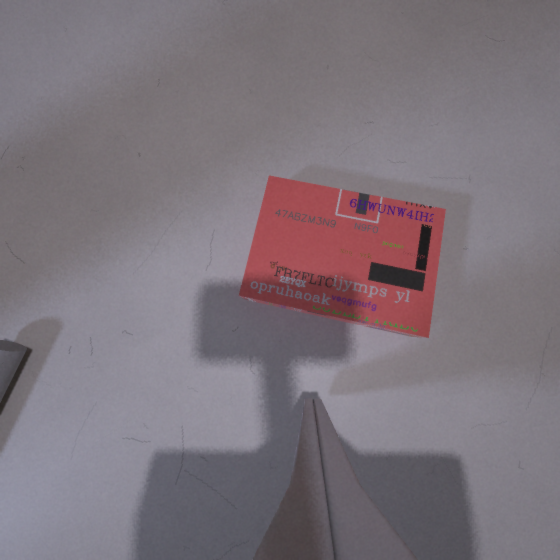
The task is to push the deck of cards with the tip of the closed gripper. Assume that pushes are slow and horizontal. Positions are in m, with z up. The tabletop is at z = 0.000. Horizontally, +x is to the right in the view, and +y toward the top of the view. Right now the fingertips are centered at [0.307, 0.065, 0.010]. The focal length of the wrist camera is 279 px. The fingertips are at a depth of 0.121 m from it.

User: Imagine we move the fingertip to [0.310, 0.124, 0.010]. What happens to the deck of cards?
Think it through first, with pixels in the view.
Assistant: The push goes from [312, 405] to [316, 272].
In the view, it goes mostly up.
The center of mass is at [340, 256].
The push's line passes left of the center of mass.
Pushing up, left of the center of mass, turns it clockwise.
Answer: It slides, and turns clockwise by about 15° (seen from above).

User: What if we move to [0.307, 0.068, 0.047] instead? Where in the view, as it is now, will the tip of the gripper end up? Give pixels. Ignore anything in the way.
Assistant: [322, 428]

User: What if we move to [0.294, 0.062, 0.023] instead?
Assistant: [279, 422]

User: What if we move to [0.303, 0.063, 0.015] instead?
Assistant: [302, 415]

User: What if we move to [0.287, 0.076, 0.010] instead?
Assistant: [266, 380]

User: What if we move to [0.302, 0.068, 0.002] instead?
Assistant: [299, 395]
